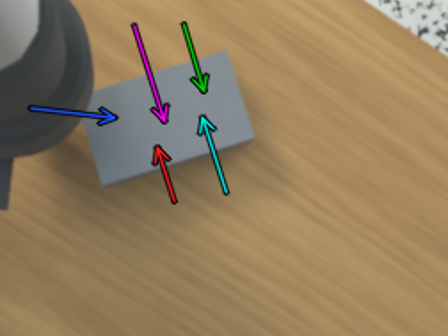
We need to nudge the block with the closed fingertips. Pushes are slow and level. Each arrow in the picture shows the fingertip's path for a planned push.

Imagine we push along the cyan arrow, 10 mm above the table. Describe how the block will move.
It slides, and turns counterclockwise by about 30° (seen from above).
